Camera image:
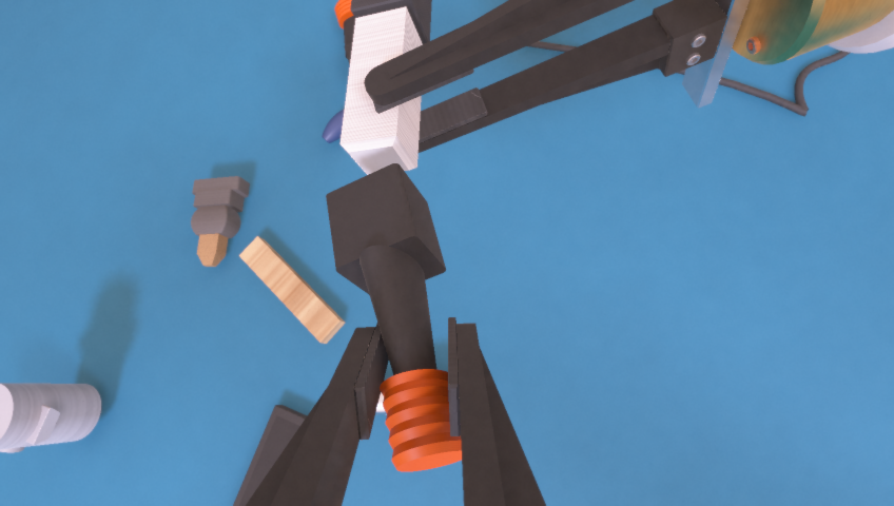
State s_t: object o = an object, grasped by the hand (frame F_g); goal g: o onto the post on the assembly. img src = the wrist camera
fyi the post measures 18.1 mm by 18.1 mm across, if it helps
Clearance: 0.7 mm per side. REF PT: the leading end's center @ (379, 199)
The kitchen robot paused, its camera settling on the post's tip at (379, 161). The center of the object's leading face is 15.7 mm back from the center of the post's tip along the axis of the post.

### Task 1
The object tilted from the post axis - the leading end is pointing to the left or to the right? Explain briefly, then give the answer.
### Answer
Leading end at (379, 199)
50 mm back along its center line: (414, 364)
If it were straight, that would be at (363, 378)
The difference has a component of 47.0 px to the right
At about 4.16 px/mm, that's 47.0 / 4.16 = 11.3 mm
Its rear end leans asin(11.3 / 50) = 13° that way, so its leading end points to the left
Answer: Left
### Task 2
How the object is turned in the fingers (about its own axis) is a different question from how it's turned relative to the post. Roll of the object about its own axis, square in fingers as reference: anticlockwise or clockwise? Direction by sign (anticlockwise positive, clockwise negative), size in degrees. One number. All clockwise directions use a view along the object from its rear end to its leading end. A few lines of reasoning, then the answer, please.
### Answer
Across its leading end, its midline runs from (345, 214) to (414, 183)
Square in the fingers, that would run from (340, 207) to (417, 191)
So it's rolled about 19° anticlockwise
Answer: +19
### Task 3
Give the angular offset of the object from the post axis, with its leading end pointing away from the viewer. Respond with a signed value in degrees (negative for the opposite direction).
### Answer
+14
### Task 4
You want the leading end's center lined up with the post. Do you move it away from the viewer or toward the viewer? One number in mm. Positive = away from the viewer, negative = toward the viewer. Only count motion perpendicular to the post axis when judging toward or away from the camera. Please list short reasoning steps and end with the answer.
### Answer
Leading end at (379, 199), post at (379, 161)
Gap along the axis ≈ 15.7 mm
Pushed straight on, it lands at (383, 152)
Its miss has a component of 9.4 px toward the viewer
Scale that way ≈ 1.74 px/mm
Offset = 9.4 / 1.74 = 5.4 mm
Answer: +5.4
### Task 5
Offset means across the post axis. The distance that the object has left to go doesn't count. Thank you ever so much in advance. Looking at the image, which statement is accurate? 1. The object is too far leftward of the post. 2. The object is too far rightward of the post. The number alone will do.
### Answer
2
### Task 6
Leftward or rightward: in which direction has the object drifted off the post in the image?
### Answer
Rightward
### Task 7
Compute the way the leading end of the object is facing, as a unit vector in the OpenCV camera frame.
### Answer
[-0.24, -0.83, 0.51]
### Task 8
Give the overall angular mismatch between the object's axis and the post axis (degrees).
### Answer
19°
